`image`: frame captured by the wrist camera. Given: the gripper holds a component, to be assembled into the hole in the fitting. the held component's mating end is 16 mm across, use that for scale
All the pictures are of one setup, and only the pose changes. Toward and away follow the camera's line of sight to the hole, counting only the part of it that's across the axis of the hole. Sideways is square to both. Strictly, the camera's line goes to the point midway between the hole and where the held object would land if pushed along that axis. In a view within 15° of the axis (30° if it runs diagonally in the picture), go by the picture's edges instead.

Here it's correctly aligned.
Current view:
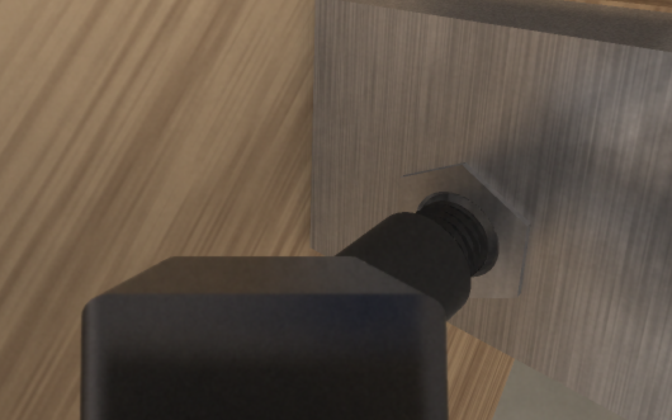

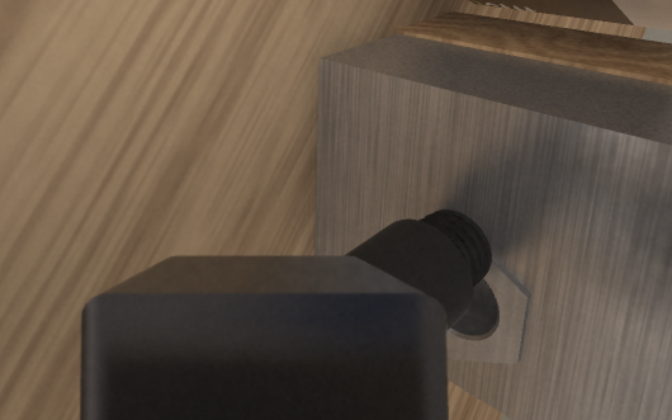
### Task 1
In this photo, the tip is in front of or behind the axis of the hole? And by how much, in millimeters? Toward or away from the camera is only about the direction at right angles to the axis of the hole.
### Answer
10.4 mm in front
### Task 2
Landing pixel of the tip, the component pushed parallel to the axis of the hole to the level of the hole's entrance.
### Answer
[457, 244]

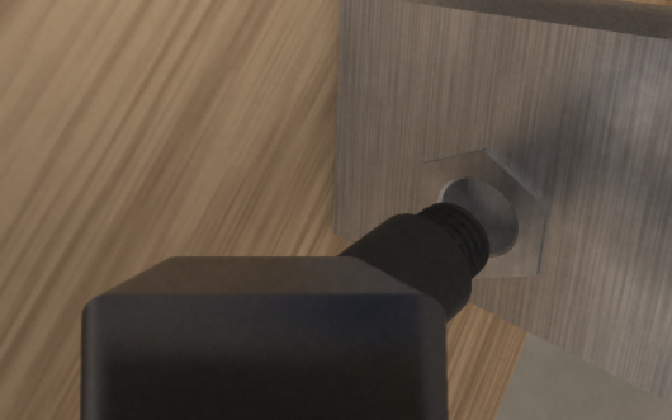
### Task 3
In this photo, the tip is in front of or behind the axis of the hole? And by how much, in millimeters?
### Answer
0.2 mm in front
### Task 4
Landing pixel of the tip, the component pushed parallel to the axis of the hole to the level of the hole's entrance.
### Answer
[477, 217]

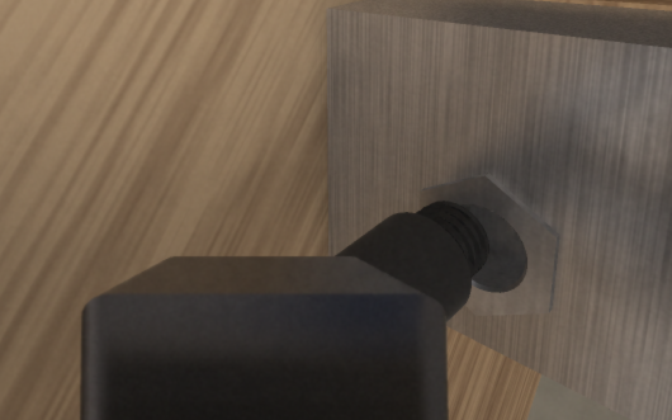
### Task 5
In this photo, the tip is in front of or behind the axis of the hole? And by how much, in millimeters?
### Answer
2.7 mm behind
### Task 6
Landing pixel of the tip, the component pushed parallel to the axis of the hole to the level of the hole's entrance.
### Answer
[454, 235]

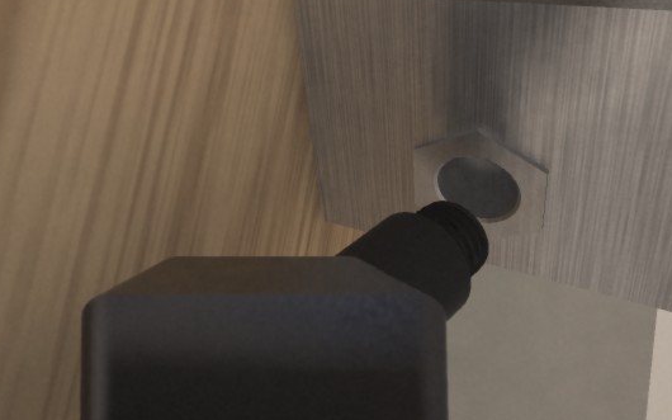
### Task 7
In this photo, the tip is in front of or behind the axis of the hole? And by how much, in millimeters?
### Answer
1.7 mm behind
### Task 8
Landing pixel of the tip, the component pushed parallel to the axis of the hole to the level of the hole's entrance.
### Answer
[467, 193]

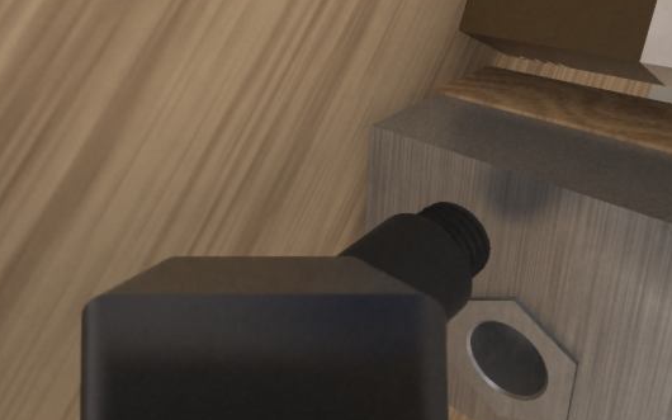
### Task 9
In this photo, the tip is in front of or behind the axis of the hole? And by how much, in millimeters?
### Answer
25.2 mm in front
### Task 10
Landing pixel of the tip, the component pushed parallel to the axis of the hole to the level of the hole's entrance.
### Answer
[481, 215]

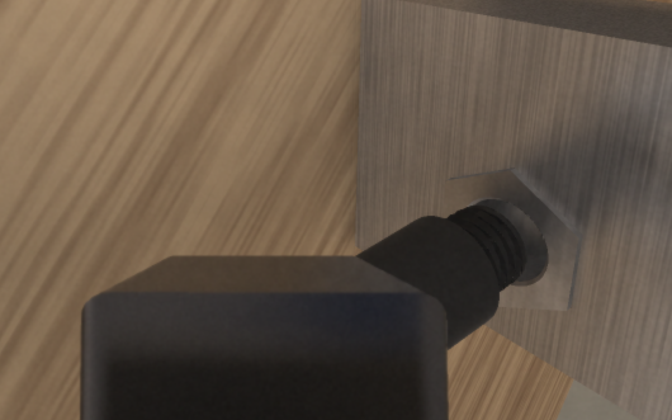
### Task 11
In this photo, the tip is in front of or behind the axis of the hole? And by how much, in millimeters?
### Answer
1.4 mm in front
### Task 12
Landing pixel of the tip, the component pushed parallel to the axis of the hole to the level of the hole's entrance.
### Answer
[502, 233]

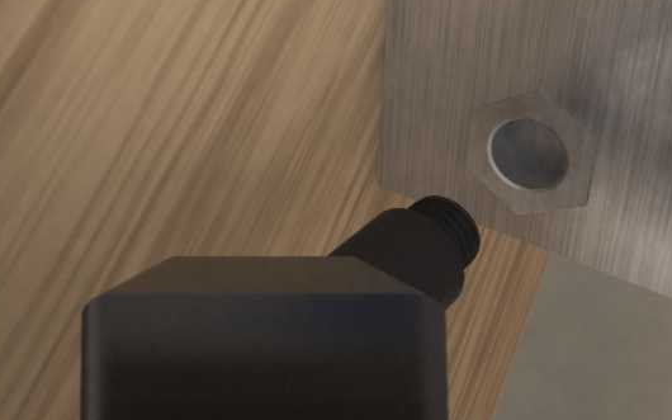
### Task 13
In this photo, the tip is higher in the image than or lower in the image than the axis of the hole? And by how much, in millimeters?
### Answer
8.2 mm lower
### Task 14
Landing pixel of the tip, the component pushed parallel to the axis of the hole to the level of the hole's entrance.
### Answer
[501, 180]
